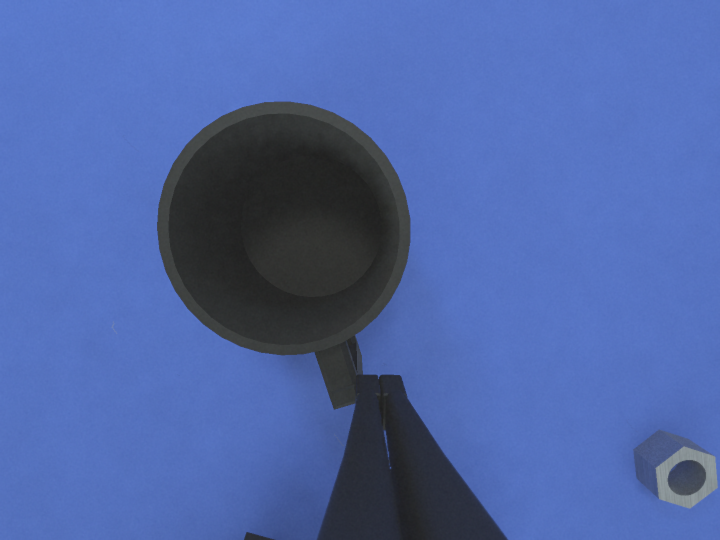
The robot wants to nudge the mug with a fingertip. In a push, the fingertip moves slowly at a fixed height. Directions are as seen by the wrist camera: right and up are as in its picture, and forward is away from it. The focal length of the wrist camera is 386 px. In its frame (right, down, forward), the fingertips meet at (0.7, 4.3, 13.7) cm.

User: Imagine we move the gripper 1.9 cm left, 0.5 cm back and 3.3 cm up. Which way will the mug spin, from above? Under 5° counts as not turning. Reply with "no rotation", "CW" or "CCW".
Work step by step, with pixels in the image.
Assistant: The push goes from (378, 390) to (323, 299).
In the image, it goes mostly up.
The center of mass is at (308, 242). Projected to the push's height, it's at (294, 249).
The push's line passes through the center of mass.
Pushing up, through the center of mass, slides it with almost no turn.
Answer: no rotation

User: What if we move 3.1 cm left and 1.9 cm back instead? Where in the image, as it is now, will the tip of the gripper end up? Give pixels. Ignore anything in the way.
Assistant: (278, 410)

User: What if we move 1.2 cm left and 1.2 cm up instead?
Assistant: (344, 356)
